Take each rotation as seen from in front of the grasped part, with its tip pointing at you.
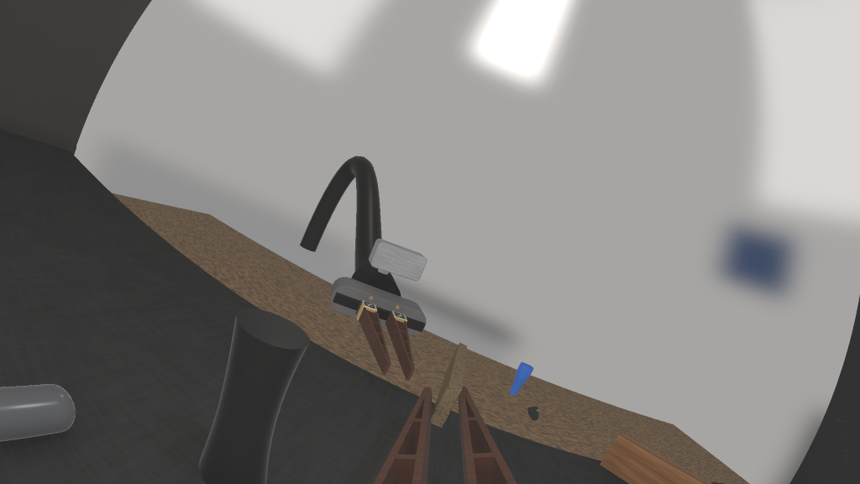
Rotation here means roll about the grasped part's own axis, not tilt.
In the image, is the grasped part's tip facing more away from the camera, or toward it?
Away
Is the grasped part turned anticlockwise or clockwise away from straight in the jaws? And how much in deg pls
26 degrees anticlockwise
